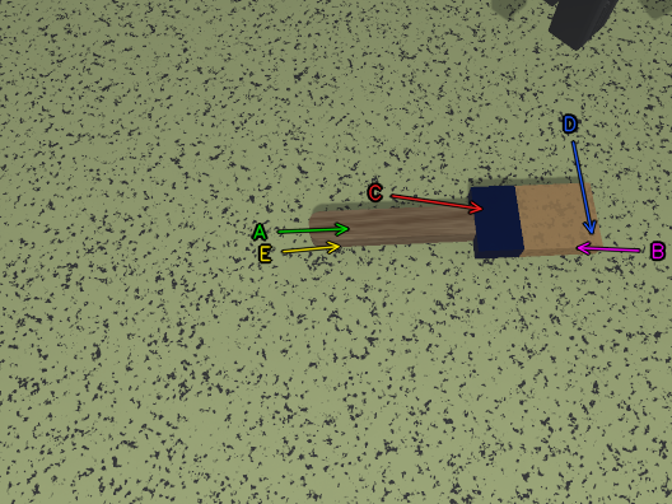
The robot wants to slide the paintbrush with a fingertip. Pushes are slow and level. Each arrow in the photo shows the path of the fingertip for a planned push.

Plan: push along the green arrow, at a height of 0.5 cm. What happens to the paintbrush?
It slides along with almost no turn.
